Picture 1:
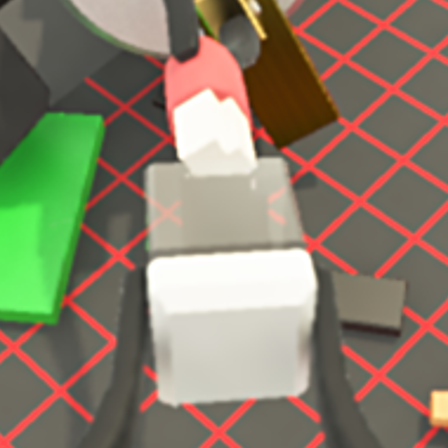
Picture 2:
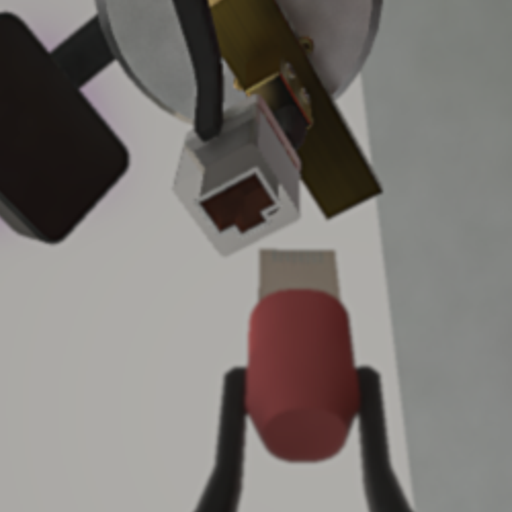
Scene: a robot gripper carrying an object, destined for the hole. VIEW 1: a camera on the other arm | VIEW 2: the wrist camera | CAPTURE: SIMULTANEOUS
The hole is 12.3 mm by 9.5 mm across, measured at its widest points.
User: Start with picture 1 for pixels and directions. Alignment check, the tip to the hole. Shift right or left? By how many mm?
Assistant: Left, 1.1 mm
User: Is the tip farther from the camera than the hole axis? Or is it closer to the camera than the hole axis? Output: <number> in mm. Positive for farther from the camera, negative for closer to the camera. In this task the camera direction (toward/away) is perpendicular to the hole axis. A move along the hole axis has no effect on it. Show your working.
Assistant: Picture 1: tip at (218, 173), hole at (216, 220)
Picture 2: tip at (296, 267), hole at (237, 203)
Let g be the gap along the axis, d the offset away from picture 1's camera, and s the offset to the right in picture 1
s ≈ 1.1 mm
In picture 1 it looks 7.1 mm out along the axis: 0.61 g - 0.8 d + 0.01 s = 7.1
In picture 2 it looks 10.2 mm across the axis (right is positive): 0.84 d + 0.54 s = 10.2
Solving: g = 26.6 mm, d = 11.4 mm
So: 11.4
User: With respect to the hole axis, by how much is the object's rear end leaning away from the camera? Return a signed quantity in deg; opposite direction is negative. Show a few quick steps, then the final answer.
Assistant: Tip at (218, 173)
30 mm back along its center line: (204, 83)
If it were straight, that would be at (204, 78)
The difference has a component of 4.6 px farther from the camera
At about 5.07 px/mm, that's 4.6 / 5.07 = 0.9 mm
Its rear end leans asin(0.9 / 30) = 2° that way, so its tip points closer to the camera
So: 2
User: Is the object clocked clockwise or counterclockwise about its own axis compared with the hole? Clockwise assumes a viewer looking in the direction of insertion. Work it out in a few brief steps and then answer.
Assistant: Across its tip, its midline runs from (194, 187) to (242, 159)
Matched to the hole, that would run from (189, 175) to (246, 172)
So it's rolled about 31° clockwise
So: Clockwise
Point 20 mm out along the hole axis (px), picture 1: (204, 135)
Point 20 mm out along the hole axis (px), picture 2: (230, 263)
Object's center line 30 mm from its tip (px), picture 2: (302, 393)
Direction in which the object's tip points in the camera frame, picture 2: [-0.04, -0.67, 0.74]
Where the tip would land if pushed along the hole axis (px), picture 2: (296, 185)
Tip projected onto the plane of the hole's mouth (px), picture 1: (234, 286)
